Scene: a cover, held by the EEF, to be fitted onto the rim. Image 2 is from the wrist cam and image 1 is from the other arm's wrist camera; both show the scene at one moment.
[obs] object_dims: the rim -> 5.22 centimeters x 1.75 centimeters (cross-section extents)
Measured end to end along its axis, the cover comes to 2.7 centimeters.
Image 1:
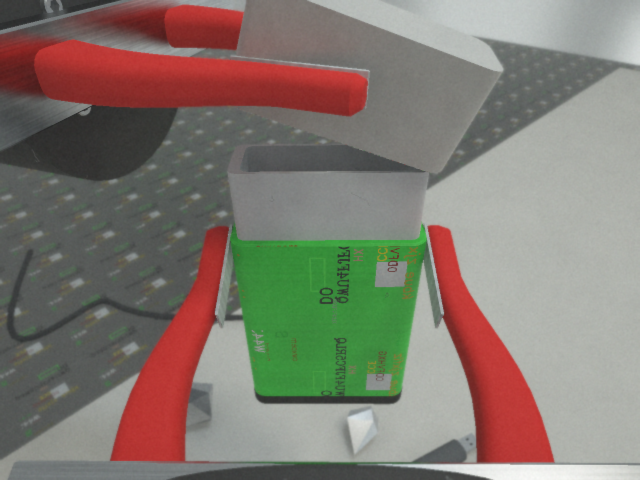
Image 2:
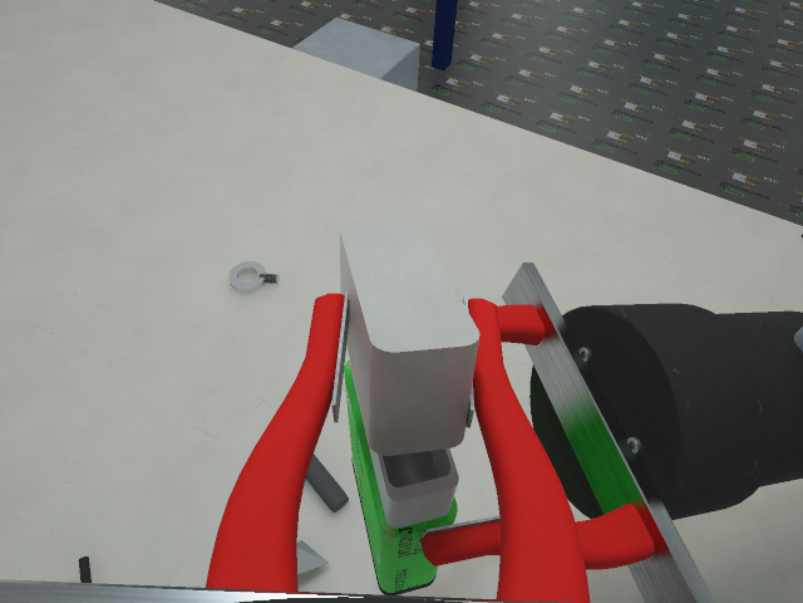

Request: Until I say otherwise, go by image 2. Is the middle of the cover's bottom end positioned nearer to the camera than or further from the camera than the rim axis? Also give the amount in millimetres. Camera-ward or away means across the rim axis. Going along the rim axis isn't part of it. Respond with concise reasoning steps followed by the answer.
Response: Image 2: leading end at [394, 368], rim at [398, 397]
Image 1: leading end at [339, 122], rim at [327, 157]
Let g be the gap along the axis, d the offset away from image 2's camera, and s the offset to the right in image 2
s ≈ -1.3 mm
In image 2 it looks 7.0 mm out along the axis: 0.47 g + 0.88 d + 0.01 s = 7.0
In image 1 it looks 8.9 mm out along the axis: 0.9 g - 0.12 d - 0.43 s = 8.9
Solving: g = 9.6 mm, d = 2.8 mm
So: 2.8 mm further
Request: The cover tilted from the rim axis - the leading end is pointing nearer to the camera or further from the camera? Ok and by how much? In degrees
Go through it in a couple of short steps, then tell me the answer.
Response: If it were straight, the cover would be seen about 31° from end-on
It's seen about 51° from end-on
Its upper end leans 51 - 31 = 20° further from the camera, so its leading end points nearer to the camera
So: 20 degrees nearer
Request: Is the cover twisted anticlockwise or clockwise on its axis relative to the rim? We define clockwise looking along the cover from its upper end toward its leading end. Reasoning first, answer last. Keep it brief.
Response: Across its leading end, its midline runs from [352, 372] to [435, 364]
Matched to the rim, that would run from [352, 374] to [434, 362]
So it's rolled about 3° clockwise
So: clockwise
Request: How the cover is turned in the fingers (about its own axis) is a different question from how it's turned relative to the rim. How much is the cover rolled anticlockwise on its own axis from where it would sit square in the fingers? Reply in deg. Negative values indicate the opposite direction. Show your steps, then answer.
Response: Across its leading end, its midline runs from [352, 372] to [435, 364]
Square in the fingers, that would run from [352, 366] to [437, 370]
So it's rolled about 13° anticlockwise
So: 13
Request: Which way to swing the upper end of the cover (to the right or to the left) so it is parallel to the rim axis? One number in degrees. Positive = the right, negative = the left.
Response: 0
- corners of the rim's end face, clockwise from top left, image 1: [236, 144], [419, 142], [431, 172], [225, 173]
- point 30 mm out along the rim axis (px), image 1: [327, 38]
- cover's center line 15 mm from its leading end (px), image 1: [361, 66]
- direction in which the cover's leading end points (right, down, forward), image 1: [-0.31, 0.69, 0.65]
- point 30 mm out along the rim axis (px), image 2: [402, 331]
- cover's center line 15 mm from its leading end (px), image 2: [397, 318]
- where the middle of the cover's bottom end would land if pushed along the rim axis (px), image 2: [393, 387]
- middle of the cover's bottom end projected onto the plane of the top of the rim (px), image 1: [339, 156]
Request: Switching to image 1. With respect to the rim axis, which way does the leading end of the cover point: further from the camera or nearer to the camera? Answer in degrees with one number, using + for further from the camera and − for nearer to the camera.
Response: 6
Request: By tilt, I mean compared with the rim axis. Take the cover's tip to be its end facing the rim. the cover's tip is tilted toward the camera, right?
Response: no
